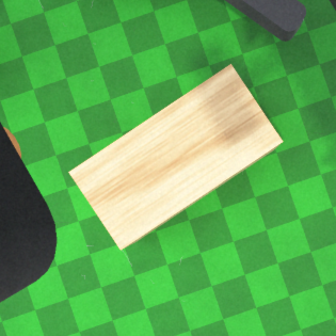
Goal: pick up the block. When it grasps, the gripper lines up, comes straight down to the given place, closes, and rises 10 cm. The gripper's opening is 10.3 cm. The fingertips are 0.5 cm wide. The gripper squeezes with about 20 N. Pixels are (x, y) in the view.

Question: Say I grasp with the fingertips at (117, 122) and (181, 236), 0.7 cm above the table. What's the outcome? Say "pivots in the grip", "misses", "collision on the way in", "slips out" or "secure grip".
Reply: secure grip
